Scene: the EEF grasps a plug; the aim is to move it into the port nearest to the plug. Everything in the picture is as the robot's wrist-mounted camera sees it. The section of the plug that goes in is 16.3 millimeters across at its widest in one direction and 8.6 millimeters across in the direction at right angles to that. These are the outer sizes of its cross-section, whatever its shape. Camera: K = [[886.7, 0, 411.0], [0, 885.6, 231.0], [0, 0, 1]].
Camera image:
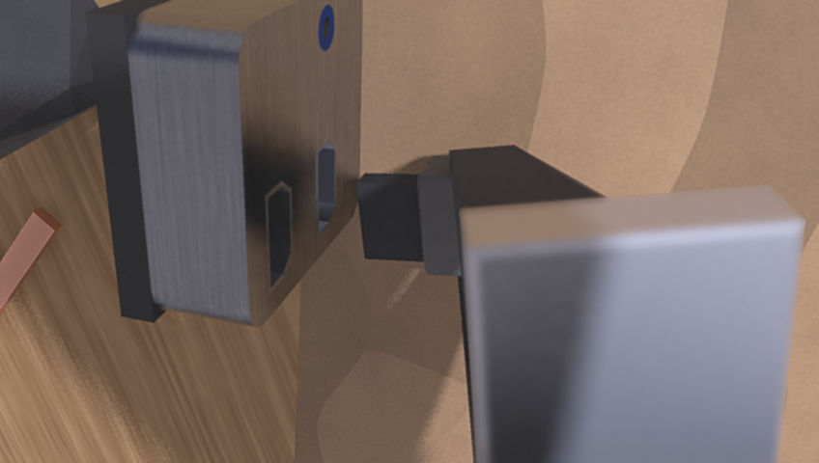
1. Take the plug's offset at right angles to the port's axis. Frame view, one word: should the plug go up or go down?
up

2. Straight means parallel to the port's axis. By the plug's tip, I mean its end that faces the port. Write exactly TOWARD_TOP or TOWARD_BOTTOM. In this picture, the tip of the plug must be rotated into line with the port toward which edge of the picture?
TOWARD_TOP

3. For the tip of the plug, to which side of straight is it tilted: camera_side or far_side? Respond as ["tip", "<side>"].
["tip", "far_side"]

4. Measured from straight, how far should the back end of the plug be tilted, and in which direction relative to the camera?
3°, away from the camera

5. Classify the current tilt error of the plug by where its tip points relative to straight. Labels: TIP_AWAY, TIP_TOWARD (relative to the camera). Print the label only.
TIP_AWAY

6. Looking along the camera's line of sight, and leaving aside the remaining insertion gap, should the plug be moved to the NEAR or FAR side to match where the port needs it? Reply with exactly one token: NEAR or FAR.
NEAR

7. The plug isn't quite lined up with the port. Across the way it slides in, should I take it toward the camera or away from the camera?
toward
